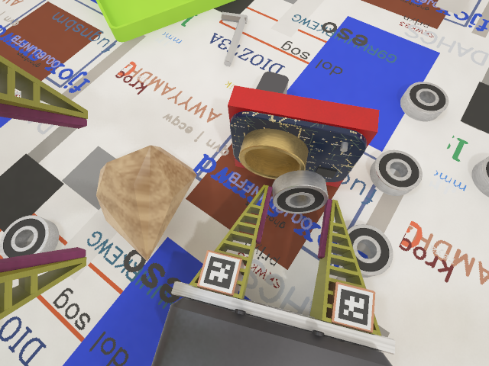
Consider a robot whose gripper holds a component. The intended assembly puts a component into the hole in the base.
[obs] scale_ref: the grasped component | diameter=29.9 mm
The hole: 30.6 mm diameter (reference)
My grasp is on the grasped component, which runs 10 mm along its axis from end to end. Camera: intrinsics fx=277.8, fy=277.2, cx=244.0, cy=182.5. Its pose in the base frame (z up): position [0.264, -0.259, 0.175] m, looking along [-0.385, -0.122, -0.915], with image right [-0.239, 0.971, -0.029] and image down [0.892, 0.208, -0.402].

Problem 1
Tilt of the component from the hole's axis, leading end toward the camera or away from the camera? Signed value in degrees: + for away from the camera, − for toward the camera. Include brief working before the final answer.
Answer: Leading end at (298, 186)
10 mm back along its center line: (300, 201)
If it were straight, that would be at (295, 202)
The difference has a component of 1.3 px toward the camera
At about 0.67 px/mm, that's 1.3 / 0.67 = 1.9 mm
Its tail end leans asin(1.9 / 10) = 11° that way, so its leading end points away from the camera
=> 11
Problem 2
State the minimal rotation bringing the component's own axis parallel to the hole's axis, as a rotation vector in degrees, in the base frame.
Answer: [0, 12, -12]
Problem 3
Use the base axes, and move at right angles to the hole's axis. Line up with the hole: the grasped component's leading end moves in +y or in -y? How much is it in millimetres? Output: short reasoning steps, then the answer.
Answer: Move right ≈ -17.3 mm, along [0.00, 1.00, 0.02]
Move away from the camera ≈ -11.1 mm, along [0.00, 0.02, -1.00]
y: -17.3 × 1.0 + -11.1 × 0.02 = -17.5 mm
=> 17.5 mm -y
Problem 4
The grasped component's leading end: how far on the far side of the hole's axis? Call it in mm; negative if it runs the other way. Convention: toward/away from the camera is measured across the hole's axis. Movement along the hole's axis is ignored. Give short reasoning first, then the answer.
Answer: Leading end at (298, 186), hole at (271, 164)
Gap along the axis ≈ 4.4 mm
Pushed straight in, it lands at (299, 179)
Its miss has a component of 8.9 px away from the camera
Scale that way ≈ 0.8 px/mm
Offset = 8.9 / 0.8 = 11.1 mm
=> 11.1
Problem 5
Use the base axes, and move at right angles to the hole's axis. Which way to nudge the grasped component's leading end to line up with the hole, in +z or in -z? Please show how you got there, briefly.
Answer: Move right ≈ -17.3 mm, along [0.00, 1.00, 0.02]
Move away from the camera ≈ -11.1 mm, along [0.00, 0.02, -1.00]
z: -17.3 × 0.02 + -11.1 × -1.0 = 10.8 mm
=> +z
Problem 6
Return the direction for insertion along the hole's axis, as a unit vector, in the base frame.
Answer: [-1.00, 0.00, 0.00]
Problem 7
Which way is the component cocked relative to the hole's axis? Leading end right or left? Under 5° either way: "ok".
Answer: left
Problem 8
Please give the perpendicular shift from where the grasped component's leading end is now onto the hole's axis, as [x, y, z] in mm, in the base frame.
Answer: [0.0, -17.4, 10.8]
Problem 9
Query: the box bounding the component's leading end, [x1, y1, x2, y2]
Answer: [272, 170, 325, 200]
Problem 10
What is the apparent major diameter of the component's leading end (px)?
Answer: 53
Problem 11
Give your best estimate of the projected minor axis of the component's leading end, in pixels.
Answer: 29
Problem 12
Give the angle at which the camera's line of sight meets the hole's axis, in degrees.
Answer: 62
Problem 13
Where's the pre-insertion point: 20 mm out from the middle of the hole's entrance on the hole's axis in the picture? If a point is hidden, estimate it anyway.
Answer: (263, 198)
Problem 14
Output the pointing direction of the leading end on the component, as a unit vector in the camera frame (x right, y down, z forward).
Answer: [0.03, -0.82, 0.58]
